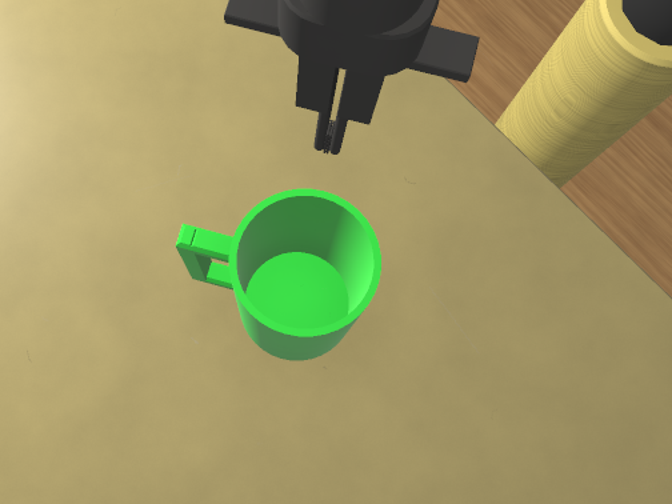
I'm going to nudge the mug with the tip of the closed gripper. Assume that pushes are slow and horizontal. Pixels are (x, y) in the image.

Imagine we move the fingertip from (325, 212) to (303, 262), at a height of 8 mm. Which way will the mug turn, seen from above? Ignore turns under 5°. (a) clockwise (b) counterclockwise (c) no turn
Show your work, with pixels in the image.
In the image, it goes mostly down.
The center of mass is at (288, 284). Projected to the push's height, it's at (286, 298).
The push's line passes through the center of mass.
Pushing down, through the center of mass, slides it with almost no turn.
Answer: c
